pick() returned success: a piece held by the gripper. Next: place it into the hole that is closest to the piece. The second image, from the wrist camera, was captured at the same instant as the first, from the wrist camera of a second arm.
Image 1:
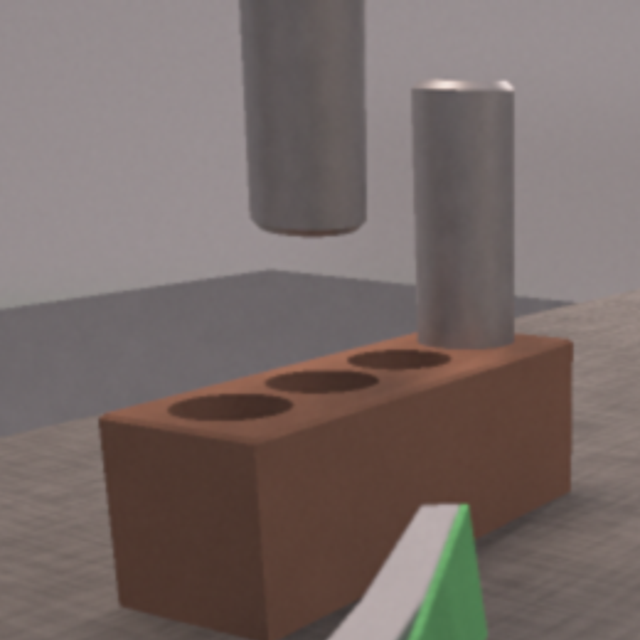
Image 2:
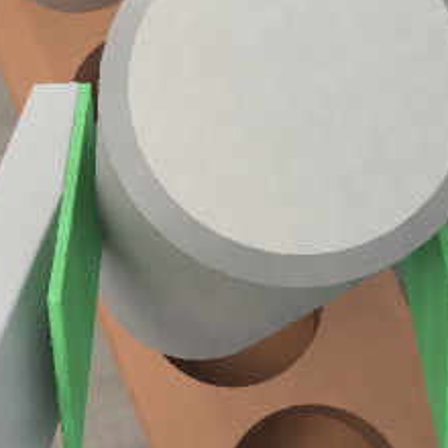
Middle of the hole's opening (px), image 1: (322,381)
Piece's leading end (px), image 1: (309,226)
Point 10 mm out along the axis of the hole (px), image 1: (319,339)
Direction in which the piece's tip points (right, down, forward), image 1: [-0.05, 0.90, 0.44]
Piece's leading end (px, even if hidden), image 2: (195,256)
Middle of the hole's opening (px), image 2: (231,297)
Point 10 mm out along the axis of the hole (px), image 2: (230,289)
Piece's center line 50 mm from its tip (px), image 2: (231,197)
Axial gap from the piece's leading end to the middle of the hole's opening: 35.6 mm
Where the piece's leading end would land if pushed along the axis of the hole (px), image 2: (202,290)
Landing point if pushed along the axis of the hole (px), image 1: (317,377)
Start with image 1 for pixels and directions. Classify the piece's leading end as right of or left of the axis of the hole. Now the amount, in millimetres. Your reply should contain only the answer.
Left, 1.1 mm
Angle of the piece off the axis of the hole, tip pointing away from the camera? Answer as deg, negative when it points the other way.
6
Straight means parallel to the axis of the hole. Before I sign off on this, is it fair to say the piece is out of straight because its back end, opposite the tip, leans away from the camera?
No
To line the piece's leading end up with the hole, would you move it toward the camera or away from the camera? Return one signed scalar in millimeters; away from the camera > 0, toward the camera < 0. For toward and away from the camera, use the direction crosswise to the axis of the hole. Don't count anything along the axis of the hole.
-4.3
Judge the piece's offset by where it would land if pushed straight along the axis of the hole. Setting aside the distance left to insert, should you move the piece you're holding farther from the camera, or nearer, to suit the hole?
Nearer
